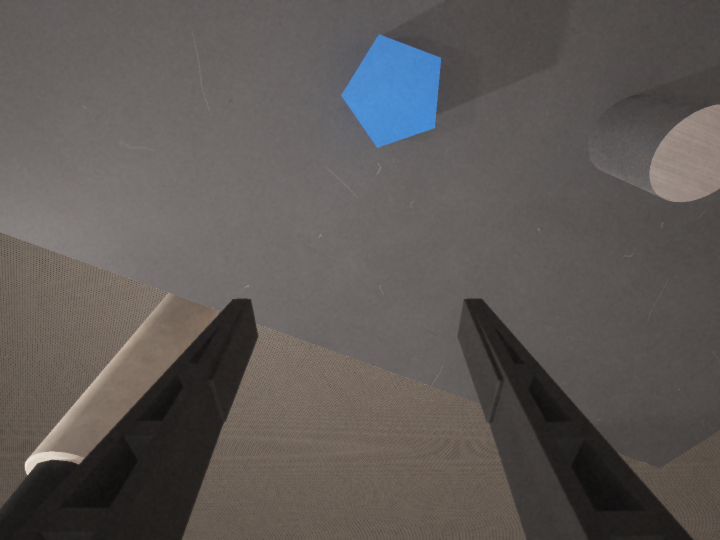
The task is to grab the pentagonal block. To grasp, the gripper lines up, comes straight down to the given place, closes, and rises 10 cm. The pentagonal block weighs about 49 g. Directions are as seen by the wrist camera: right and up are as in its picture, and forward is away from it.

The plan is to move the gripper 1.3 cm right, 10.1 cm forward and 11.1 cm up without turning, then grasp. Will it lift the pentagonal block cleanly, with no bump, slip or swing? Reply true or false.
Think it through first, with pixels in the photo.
Open fingertips: [329, 101] and [432, 100]
Their height above the table: 0.5 cm
Way in: clear.
The fingers overlap it by 2.7 cm from their tips.
Width at the pads: 4.7 cm
Once gripped, the pads press on it head-on.
Weight: about 49 g
Center of mass: [392, 92], 0.6 cm horizontally from the middle of where it's gripped
The pads can hold that.
Answer: true
